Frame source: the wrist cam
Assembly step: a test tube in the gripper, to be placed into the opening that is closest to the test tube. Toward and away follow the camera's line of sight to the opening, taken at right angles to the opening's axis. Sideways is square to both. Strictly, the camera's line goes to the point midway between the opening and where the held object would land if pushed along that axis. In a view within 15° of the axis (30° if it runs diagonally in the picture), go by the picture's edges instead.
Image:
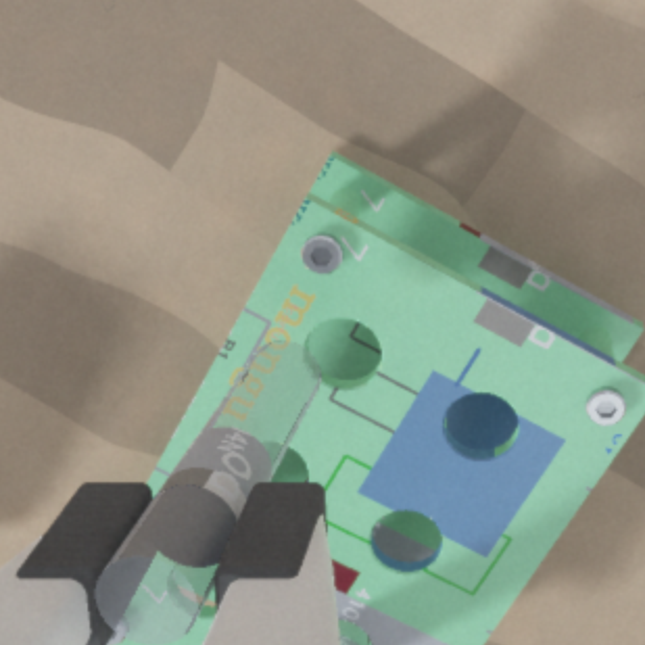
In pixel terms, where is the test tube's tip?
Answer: [287, 370]

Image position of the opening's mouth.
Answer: [343, 354]

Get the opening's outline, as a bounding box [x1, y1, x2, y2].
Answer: [305, 319, 381, 388]

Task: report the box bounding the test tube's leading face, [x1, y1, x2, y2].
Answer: [254, 340, 319, 400]

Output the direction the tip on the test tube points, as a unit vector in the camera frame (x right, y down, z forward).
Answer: [0.08, -0.32, 0.94]

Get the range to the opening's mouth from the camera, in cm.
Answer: 16.2 cm

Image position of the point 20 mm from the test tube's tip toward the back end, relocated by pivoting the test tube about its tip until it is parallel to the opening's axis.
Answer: [253, 449]

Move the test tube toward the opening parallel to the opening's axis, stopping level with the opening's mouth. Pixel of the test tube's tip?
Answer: [302, 333]

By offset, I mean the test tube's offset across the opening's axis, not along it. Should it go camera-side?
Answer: No.

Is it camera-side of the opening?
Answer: Yes.

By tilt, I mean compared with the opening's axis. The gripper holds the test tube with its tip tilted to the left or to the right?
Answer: The tip is tilted to the right.

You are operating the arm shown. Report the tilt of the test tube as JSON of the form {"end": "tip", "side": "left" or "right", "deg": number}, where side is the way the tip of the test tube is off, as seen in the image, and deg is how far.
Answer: {"end": "tip", "side": "right", "deg": 4}

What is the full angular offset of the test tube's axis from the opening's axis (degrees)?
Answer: 4 degrees
